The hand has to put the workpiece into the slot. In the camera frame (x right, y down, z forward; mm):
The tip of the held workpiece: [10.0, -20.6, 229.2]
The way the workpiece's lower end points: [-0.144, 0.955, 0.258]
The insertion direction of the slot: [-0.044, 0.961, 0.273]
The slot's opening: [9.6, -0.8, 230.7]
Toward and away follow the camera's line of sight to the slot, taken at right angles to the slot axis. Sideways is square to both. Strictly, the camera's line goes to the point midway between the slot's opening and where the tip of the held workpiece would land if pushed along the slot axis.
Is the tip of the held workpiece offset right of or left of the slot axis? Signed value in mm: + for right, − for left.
-0.7
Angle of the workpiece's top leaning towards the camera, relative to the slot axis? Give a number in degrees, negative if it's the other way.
-1
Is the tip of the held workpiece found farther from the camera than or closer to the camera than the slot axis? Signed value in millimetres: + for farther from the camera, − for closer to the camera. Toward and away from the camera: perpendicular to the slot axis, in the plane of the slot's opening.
3.8
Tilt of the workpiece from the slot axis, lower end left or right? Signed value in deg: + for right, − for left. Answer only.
-6
